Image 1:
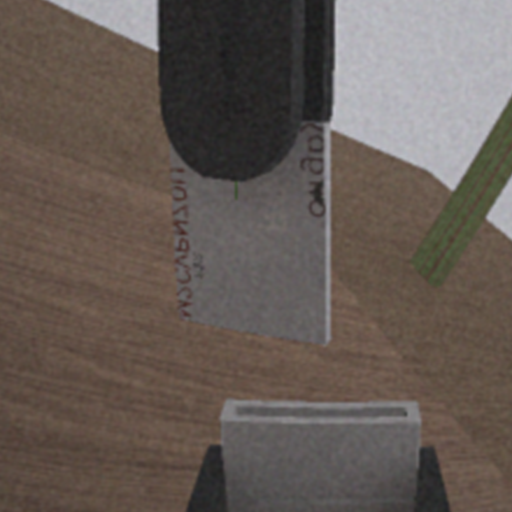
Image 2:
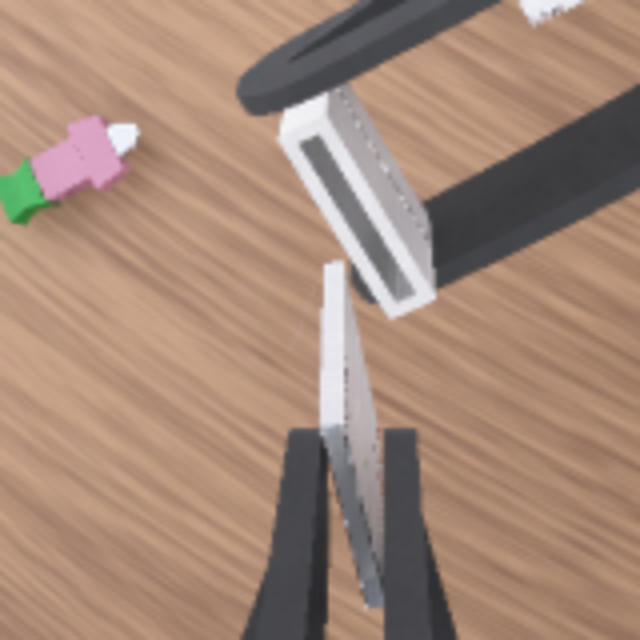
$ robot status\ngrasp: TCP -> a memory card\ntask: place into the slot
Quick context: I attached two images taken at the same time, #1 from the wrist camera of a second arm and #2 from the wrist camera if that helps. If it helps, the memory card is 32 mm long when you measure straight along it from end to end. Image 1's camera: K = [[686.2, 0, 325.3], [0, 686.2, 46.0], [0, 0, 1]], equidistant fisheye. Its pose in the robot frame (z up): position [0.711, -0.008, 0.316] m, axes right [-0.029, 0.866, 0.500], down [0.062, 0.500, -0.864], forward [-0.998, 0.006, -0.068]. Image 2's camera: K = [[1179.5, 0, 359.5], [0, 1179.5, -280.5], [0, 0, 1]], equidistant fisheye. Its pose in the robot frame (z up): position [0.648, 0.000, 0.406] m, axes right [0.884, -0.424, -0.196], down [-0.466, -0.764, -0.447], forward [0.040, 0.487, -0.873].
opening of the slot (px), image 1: (320, 412)
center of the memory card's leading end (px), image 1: (252, 330)
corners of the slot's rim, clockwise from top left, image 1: (236, 405), (405, 406), (407, 416), (233, 414)
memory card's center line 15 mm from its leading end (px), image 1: (248, 236)
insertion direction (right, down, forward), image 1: [0.01, 1.00, -0.01]
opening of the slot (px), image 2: (358, 221)
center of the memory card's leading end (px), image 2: (352, 349)
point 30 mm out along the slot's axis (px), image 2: (353, 354)
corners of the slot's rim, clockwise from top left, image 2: (297, 143), (319, 133), (417, 294), (396, 303)
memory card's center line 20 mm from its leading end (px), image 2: (354, 449)
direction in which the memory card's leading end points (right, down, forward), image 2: [-0.01, -0.02, 1.00]
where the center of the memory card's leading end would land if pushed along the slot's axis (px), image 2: (354, 305)
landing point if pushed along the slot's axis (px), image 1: (254, 391)
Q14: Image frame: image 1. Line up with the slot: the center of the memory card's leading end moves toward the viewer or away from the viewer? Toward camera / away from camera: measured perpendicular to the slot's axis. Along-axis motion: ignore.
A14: toward
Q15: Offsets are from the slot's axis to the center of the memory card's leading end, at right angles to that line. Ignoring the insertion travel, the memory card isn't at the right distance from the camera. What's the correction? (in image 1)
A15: Bring it closer to the camera.
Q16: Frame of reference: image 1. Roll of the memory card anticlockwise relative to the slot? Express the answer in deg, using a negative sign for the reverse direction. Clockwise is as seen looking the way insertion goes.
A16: -18
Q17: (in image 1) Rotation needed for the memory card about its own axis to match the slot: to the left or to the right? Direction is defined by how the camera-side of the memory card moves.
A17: right
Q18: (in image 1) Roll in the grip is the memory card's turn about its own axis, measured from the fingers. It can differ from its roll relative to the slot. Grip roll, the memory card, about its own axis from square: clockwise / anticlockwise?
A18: anticlockwise
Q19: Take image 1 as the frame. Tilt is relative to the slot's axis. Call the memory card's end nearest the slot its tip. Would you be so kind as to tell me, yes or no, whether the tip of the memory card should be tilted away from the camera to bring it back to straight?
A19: No
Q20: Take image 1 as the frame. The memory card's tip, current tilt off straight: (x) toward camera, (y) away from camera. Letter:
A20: y
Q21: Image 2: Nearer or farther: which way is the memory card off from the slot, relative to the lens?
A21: Farther
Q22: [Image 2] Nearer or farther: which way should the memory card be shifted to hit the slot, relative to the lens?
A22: Nearer
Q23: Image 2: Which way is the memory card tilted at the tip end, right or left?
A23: Left
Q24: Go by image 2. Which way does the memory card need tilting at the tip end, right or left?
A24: Right
